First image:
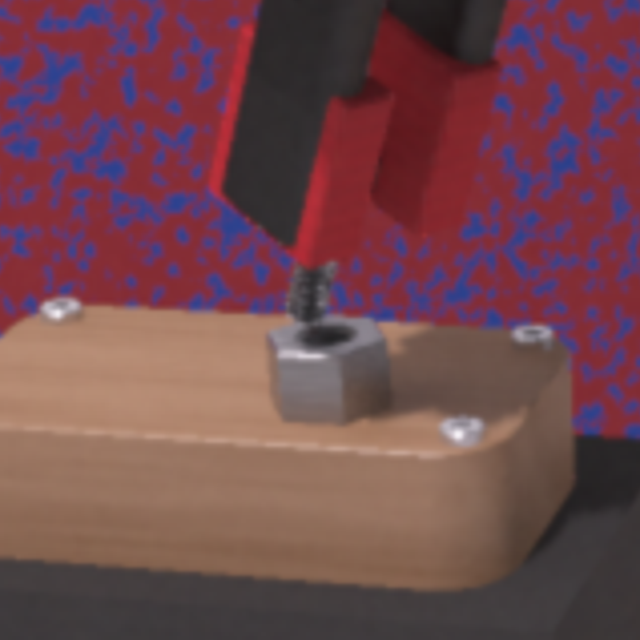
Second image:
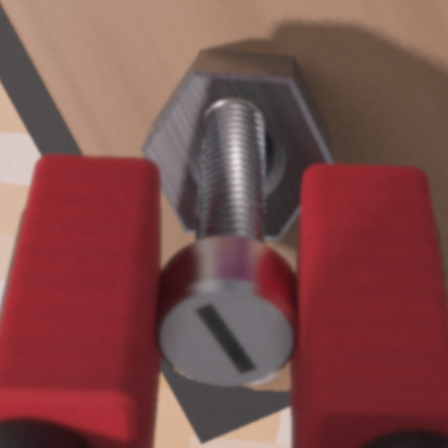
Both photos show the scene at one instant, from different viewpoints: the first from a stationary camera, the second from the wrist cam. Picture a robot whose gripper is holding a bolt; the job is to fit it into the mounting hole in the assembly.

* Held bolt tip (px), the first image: (304, 314)
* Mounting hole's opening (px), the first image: (326, 334)
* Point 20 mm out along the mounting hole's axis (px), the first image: (314, 175)
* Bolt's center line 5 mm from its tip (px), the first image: (312, 280)
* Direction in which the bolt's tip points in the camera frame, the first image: [-0.25, 0.73, 0.64]
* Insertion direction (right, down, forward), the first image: [0.04, 0.87, 0.49]
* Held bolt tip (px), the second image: (233, 123)
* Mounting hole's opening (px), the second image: (237, 158)
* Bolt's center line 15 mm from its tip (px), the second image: (229, 246)
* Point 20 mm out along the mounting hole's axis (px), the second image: (221, 241)
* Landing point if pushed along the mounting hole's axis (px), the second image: (234, 117)
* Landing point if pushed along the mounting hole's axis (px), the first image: (305, 329)

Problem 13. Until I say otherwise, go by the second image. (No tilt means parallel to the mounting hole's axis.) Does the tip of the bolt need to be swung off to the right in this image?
Yes.

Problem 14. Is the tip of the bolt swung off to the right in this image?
No.

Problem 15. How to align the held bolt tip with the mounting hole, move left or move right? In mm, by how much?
Right, 0.8 mm

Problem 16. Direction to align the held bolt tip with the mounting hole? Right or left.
Right

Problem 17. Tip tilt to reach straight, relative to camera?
20° away from the camera.

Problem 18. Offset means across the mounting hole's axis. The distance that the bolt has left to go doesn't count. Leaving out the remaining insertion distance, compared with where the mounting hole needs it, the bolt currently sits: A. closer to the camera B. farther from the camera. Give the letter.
A

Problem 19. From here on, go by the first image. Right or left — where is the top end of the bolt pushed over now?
It is pushed over to the right.

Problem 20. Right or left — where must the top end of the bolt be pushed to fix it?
It must be pushed to the left.
